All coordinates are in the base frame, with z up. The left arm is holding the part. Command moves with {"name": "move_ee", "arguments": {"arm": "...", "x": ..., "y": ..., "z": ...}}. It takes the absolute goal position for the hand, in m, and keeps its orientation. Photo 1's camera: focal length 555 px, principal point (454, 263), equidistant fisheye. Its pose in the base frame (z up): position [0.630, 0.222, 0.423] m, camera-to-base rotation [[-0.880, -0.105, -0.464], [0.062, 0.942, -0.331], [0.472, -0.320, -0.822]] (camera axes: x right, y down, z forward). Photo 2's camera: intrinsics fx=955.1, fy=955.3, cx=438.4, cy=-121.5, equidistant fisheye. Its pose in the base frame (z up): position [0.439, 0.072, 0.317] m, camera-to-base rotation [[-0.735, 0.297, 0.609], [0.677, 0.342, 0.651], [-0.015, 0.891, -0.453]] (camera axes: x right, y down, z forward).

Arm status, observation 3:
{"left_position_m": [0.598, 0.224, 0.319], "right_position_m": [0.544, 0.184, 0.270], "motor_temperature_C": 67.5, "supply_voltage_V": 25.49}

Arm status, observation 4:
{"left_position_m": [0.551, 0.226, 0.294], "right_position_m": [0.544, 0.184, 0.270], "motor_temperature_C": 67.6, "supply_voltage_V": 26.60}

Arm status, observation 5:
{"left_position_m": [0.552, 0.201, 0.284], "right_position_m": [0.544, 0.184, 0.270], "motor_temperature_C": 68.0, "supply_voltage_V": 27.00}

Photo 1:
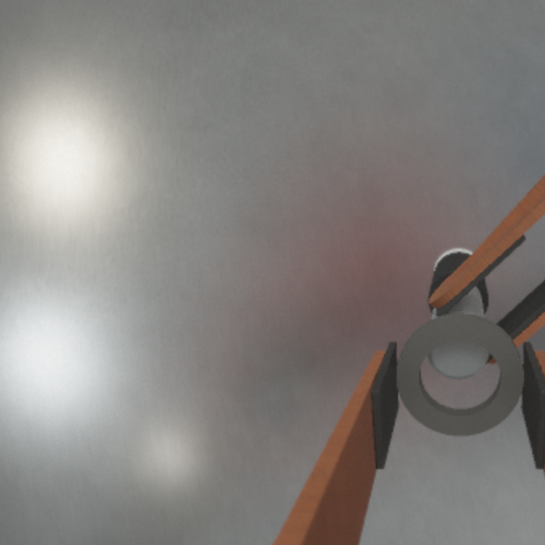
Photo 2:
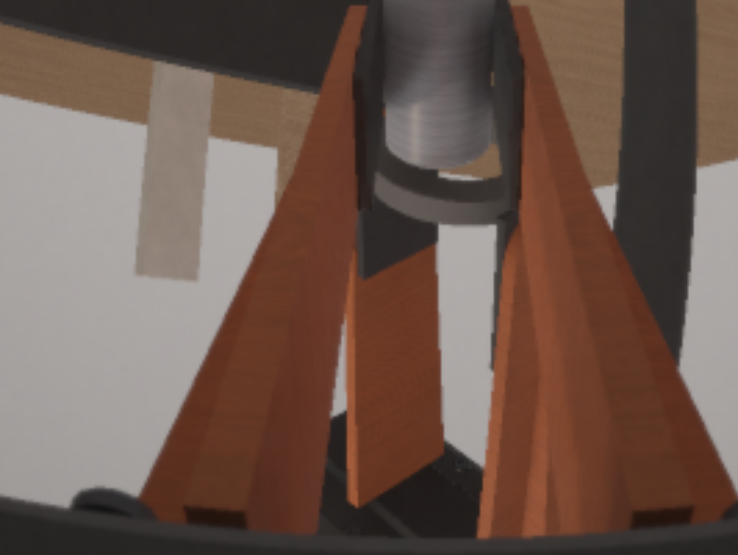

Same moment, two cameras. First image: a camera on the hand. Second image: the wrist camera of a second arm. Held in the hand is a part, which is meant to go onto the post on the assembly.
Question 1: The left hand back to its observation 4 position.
{"name": "move_ee", "arguments": {"arm": "left", "x": 0.551, "y": 0.226, "z": 0.294}}
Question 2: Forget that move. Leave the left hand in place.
{"name": "move_ee", "arguments": {"arm": "left", "x": 0.552, "y": 0.201, "z": 0.284}}
